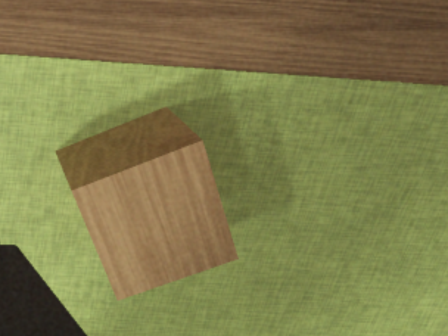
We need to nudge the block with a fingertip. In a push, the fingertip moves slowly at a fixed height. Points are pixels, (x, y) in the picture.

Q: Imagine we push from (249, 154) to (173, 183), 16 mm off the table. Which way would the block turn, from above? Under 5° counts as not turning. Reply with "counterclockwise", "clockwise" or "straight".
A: straight
